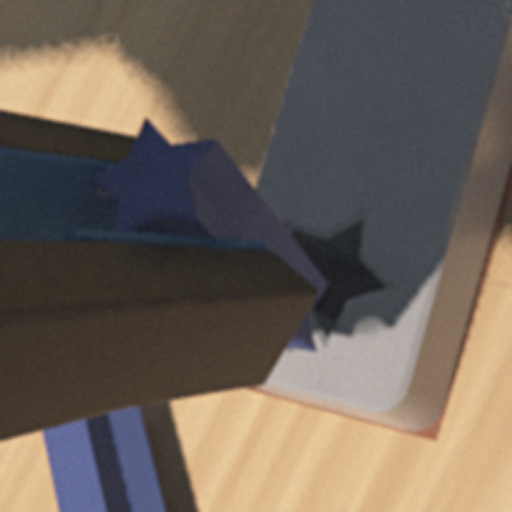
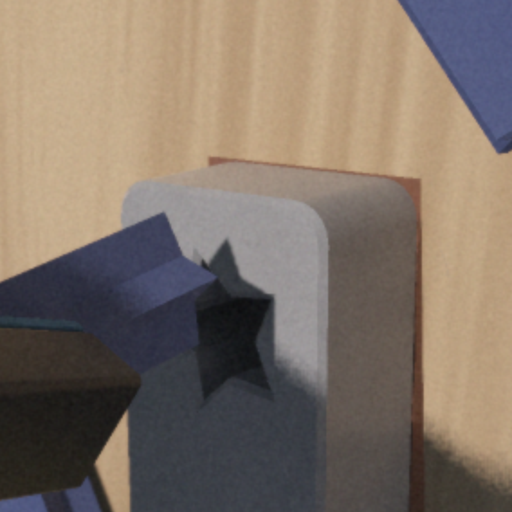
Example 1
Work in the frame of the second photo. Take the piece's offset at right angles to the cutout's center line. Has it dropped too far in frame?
No

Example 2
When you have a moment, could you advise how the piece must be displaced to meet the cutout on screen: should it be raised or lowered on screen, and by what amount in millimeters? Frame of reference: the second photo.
Lowered, 9 mm

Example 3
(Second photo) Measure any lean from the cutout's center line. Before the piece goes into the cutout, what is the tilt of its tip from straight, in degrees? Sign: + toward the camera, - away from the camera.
+4.2°

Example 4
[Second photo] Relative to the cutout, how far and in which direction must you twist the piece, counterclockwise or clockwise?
Twist it 25.3° counterclockwise.

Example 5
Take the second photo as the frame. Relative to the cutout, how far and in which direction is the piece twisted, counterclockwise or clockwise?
It's twisted 25.3° clockwise.

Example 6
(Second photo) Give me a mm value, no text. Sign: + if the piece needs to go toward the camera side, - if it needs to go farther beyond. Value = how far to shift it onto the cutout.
-5

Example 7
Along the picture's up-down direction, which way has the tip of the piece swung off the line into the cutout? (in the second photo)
Upward

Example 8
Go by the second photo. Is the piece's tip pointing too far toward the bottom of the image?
No
